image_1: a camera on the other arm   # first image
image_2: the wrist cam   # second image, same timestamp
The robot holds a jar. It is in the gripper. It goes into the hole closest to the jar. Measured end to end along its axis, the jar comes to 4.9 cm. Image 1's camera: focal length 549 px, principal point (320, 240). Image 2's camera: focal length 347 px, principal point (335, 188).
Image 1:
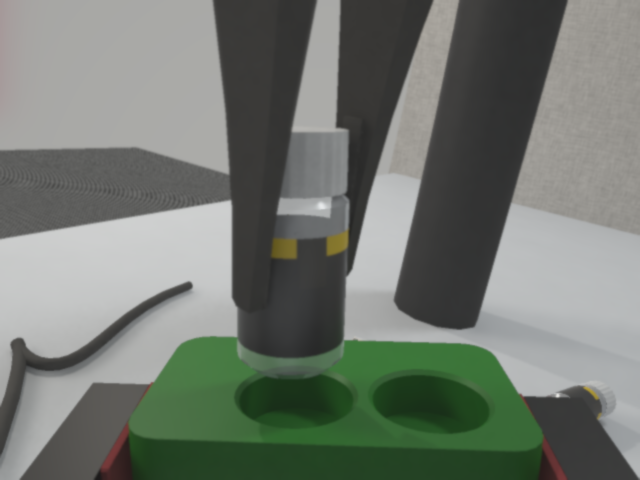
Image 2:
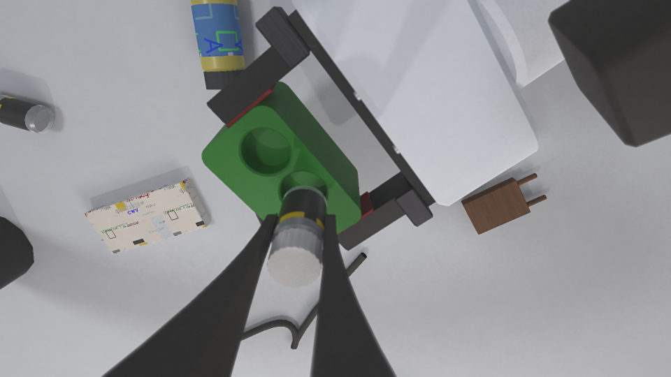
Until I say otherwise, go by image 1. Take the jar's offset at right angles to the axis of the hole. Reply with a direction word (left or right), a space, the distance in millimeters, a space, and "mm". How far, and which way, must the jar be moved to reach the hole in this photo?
right 1.3 mm

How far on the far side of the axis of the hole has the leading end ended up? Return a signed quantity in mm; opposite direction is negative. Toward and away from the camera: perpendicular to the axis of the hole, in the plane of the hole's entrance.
-1.5

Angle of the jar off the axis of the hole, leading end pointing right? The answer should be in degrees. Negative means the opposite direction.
0
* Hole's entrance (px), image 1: (296, 393)
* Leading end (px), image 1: (290, 358)
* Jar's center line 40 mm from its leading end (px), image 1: (292, 174)
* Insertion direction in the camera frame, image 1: [-0.01, 0.97, 0.24]
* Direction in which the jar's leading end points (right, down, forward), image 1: [-0.02, 0.97, 0.24]
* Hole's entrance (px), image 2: (303, 193)
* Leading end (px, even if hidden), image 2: (305, 202)
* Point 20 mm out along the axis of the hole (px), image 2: (299, 214)
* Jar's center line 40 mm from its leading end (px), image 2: (296, 253)
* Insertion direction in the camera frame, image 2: [0.02, -0.51, 0.86]
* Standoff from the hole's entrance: 9.4 mm
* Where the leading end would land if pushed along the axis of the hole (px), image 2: (306, 193)
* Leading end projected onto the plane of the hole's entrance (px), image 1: (290, 397)
